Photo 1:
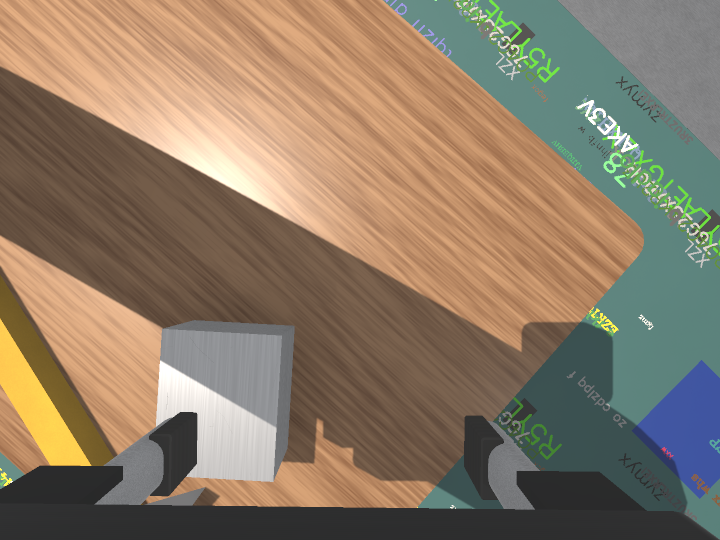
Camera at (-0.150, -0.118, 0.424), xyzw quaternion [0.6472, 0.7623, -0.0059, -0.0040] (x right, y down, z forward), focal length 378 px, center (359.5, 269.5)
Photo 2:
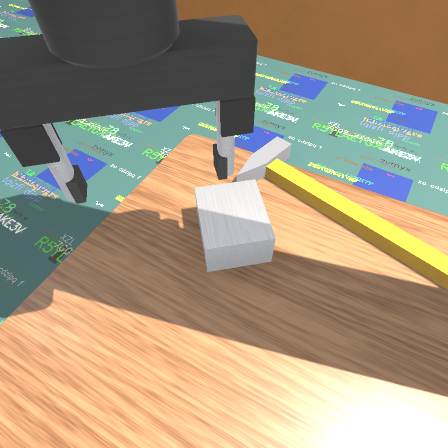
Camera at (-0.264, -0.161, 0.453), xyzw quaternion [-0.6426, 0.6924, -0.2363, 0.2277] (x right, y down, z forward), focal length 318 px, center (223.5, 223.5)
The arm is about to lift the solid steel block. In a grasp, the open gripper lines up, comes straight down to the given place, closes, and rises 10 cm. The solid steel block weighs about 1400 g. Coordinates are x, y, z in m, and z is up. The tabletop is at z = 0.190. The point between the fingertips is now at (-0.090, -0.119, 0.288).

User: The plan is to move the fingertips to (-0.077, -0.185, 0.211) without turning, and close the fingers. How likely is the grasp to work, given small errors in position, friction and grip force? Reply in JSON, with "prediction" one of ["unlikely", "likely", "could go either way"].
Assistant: {"prediction": "likely"}
